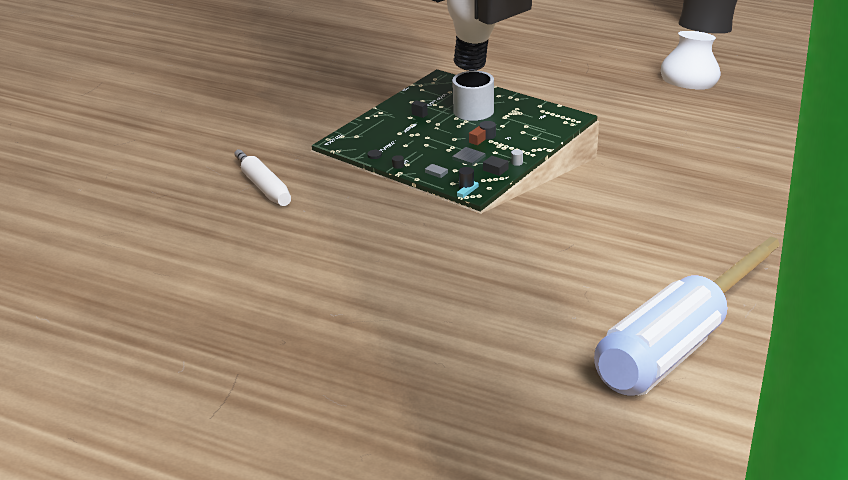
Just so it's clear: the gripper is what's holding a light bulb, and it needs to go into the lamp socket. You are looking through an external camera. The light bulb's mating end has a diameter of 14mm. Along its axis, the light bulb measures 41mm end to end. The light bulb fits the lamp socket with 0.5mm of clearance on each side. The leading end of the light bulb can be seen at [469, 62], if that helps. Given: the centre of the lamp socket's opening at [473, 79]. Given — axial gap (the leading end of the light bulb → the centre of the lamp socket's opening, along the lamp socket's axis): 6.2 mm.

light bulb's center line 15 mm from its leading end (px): [473, 32]
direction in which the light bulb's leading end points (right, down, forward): [-0.07, 0.73, 0.68]
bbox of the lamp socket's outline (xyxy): [455, 71, 490, 87]
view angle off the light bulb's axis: 57 degrees
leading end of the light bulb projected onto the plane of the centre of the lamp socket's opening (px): [469, 75]
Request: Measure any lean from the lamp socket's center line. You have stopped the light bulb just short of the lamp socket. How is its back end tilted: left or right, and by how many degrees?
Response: Right, 6°
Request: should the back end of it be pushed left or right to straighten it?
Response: left
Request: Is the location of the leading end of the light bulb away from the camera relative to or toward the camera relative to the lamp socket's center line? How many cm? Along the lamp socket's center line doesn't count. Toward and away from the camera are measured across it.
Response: 0.4 cm away
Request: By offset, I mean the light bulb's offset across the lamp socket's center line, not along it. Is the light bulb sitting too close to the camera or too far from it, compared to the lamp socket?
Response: Too far
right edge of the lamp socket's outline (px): [490, 79]
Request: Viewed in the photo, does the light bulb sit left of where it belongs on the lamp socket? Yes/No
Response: Yes
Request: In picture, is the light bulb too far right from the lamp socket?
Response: No
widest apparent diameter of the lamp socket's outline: 35 px
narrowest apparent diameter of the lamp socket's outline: 15 px
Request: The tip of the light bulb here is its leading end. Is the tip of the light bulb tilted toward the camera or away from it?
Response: away
